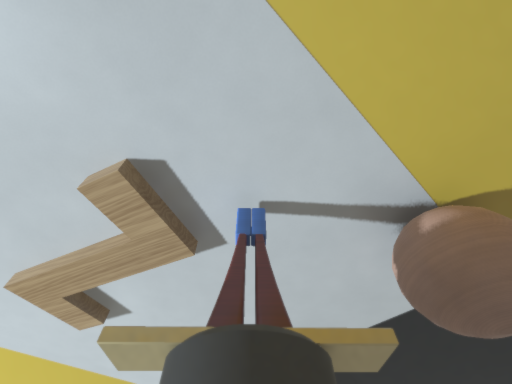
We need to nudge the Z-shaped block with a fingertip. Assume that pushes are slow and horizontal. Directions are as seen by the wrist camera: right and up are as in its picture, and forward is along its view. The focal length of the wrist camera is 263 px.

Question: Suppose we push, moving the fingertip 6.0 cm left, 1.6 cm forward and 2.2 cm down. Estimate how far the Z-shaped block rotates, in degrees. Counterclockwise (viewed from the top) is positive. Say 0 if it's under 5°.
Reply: 0
